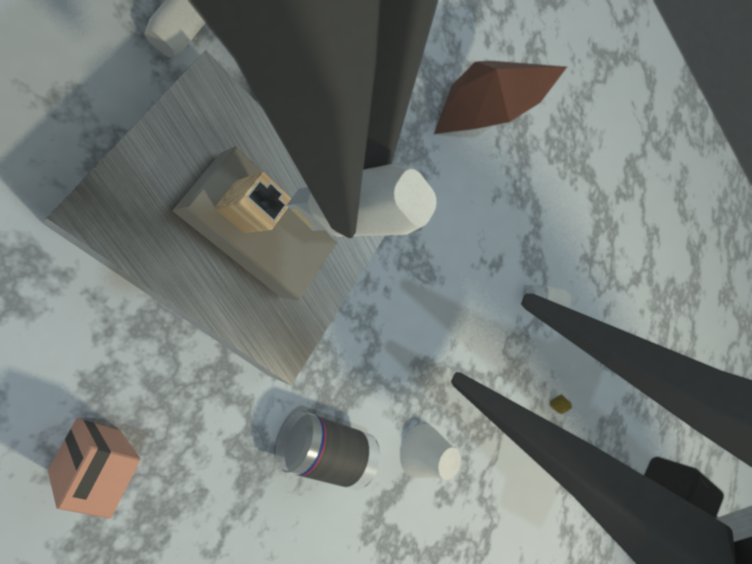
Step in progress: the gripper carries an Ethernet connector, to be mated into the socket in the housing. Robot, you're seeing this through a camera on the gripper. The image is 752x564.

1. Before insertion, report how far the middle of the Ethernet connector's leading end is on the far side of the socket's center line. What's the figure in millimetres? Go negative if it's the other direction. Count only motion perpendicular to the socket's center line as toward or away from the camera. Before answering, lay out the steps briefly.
Tip at [305, 210], socket at [267, 200]
Gap along the axis ≈ 28.9 mm
Pushed straight in, it lands at [264, 216]
Its miss has a component of 5.8 px toward the camera
Scale that way ≈ 2.61 px/mm
Offset = 5.8 / 2.61 = 2.2 mm
So: -2.2
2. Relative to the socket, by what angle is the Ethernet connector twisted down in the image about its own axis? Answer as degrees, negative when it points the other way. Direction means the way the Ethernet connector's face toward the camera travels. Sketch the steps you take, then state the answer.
Across its tip, its midline runs from [292, 196] to [318, 222]
Matched to the socket, that would run from [292, 196] to [318, 222]
So it's rolled about 0°
So: 0
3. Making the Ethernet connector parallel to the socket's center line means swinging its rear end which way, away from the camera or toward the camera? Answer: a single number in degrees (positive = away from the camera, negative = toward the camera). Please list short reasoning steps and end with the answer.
If it were straight, the Ethernet connector would be seen about 30° from end-on
It's seen about 31° from end-on
Its rear end leans 31 - 30 = 1° away from the camera, so its tip points toward the camera
So: -1
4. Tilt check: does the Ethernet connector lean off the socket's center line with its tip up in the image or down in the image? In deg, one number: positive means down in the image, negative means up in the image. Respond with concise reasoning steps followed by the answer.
Tip at [305, 210]
30 mm back along its center line: [365, 203]
If it were straight, that would be at [363, 200]
The difference has a component of 3.5 px down in the image
At about 3.94 px/mm, that's 3.5 / 3.94 = 0.9 mm
Its rear end leans asin(0.9 / 30) = 2° that way, so its tip points up in the image
So: -2
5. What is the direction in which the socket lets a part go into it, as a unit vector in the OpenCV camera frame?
[-0.61, -0.04, 0.79]
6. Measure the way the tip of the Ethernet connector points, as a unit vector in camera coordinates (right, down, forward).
[-0.63, -0.06, 0.78]
